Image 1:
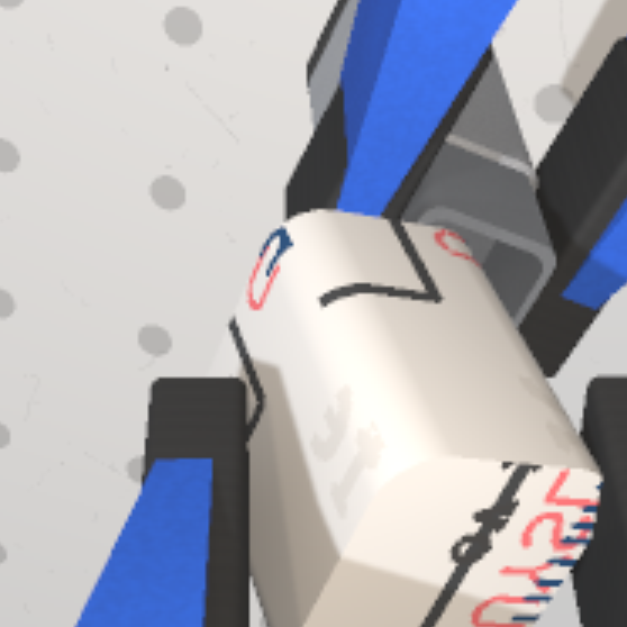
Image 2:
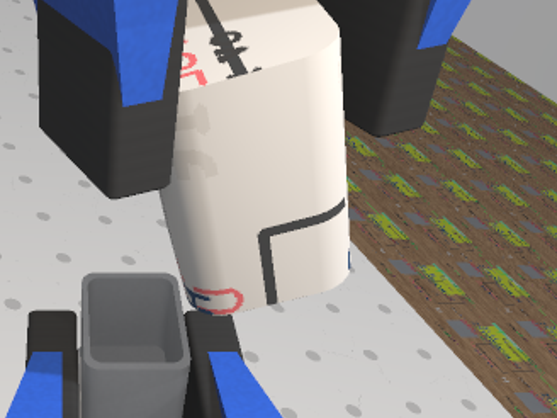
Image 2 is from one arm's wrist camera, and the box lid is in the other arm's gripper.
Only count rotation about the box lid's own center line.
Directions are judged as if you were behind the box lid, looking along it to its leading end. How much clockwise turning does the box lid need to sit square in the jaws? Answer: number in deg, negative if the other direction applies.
-22
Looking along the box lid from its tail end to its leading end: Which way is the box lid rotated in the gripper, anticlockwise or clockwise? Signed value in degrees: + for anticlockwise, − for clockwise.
-22
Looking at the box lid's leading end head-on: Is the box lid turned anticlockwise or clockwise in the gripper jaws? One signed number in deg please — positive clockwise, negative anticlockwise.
-22
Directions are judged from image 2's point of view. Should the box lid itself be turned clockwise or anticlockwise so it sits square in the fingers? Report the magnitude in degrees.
22° anticlockwise
